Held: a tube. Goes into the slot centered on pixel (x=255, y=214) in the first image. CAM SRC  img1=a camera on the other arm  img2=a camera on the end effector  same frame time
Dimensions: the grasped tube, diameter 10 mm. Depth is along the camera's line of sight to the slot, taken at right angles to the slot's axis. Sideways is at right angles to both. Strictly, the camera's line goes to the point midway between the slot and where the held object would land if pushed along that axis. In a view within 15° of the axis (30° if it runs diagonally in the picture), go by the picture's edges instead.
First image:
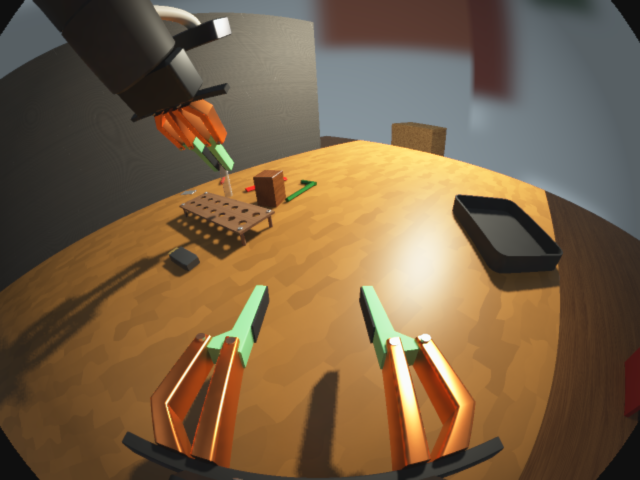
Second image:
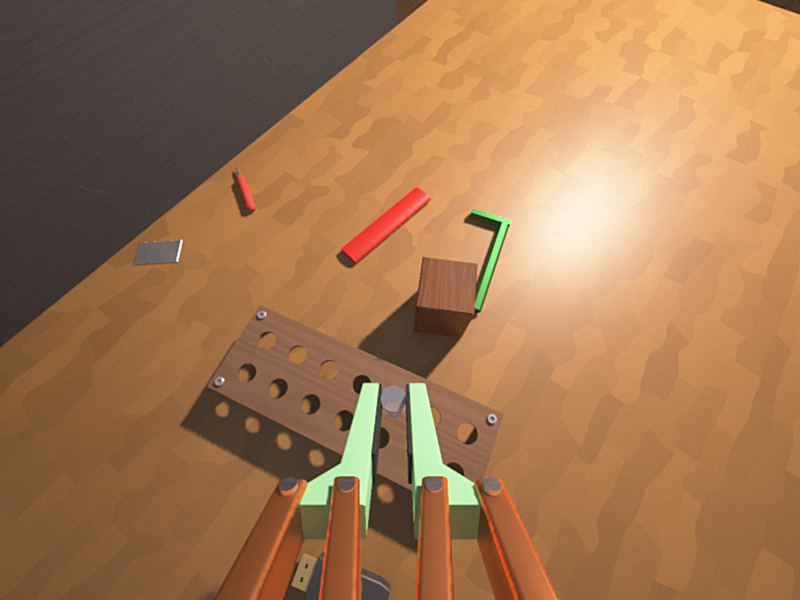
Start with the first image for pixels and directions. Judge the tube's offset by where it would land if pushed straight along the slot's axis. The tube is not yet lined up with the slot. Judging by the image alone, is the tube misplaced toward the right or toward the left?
Toward the left

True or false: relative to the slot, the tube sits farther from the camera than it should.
True

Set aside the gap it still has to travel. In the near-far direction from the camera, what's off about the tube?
It's too far from the camera.
